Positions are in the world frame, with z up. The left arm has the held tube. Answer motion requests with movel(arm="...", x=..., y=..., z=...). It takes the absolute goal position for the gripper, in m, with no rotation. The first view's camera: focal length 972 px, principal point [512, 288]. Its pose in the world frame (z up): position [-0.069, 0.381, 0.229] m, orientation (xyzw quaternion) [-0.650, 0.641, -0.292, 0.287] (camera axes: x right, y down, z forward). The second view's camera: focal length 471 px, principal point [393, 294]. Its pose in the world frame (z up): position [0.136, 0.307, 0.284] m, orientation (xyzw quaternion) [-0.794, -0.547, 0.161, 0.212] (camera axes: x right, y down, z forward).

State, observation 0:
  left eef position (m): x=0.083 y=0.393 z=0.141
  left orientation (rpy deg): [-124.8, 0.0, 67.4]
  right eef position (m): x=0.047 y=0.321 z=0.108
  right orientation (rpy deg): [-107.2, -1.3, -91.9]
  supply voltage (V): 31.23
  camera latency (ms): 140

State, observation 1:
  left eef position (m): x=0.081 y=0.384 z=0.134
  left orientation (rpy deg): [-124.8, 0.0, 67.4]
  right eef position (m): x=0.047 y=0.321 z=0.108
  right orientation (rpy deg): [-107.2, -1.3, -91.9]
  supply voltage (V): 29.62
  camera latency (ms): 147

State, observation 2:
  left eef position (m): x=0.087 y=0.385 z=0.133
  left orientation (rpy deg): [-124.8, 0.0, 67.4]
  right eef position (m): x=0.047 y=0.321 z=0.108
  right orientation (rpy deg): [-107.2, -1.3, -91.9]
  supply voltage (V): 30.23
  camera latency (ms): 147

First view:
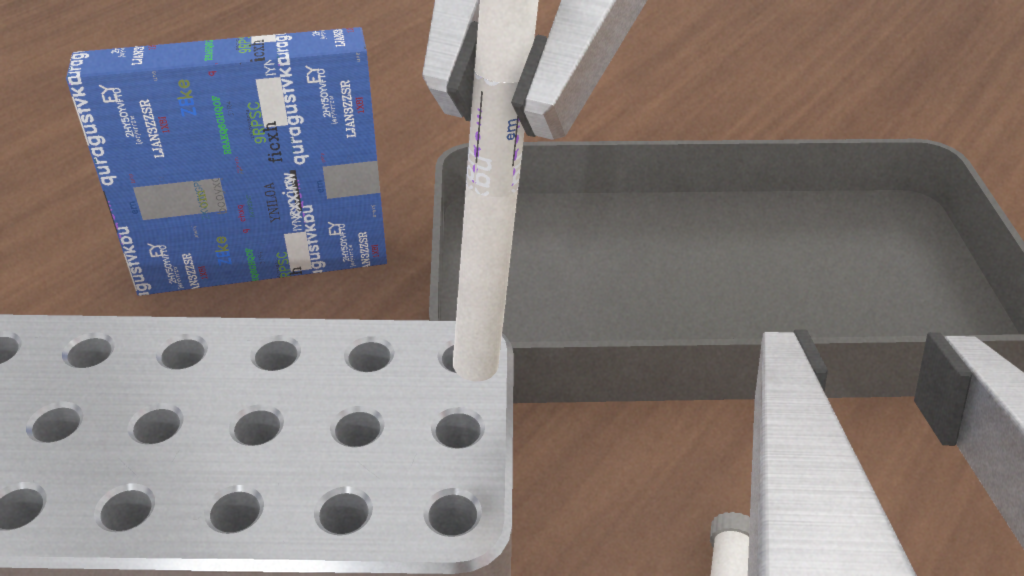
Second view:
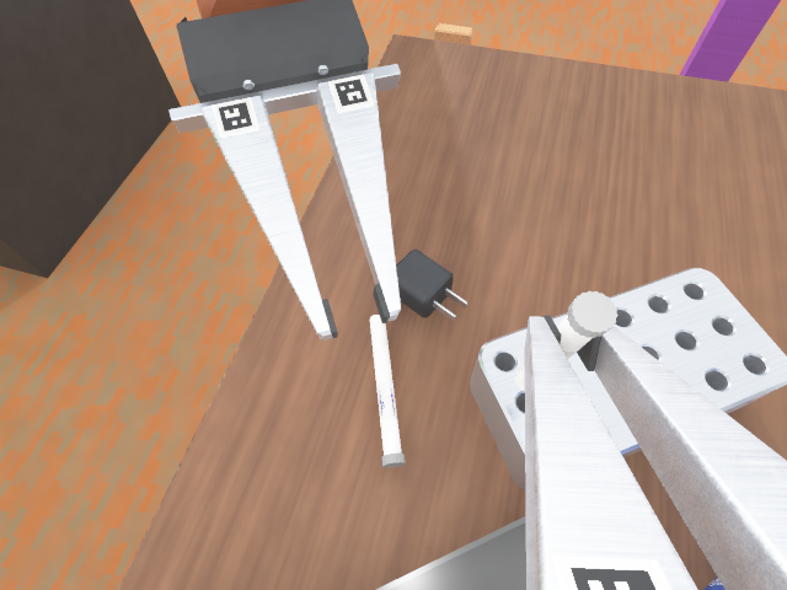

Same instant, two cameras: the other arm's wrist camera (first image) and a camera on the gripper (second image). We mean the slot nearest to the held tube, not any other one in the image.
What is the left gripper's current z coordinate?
0.133 m
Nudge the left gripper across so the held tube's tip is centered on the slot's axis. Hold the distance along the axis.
movel(arm="left", x=0.091, y=0.390, z=0.133)
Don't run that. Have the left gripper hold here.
movel(arm="left", x=0.087, y=0.385, z=0.133)
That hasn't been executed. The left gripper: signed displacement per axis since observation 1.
x=0.006 y=0.001 z=-0.001
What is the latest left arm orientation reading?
[-124.8, 0.0, 67.4]
